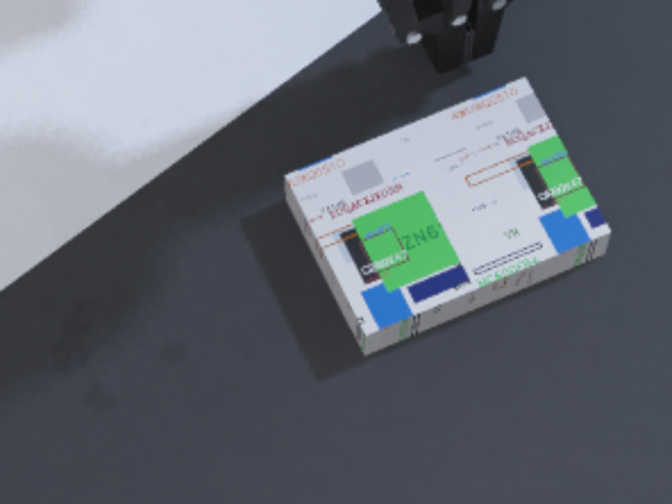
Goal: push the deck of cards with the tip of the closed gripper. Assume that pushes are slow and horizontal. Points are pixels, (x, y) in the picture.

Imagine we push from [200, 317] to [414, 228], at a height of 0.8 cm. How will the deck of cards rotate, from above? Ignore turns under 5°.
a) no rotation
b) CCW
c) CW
a
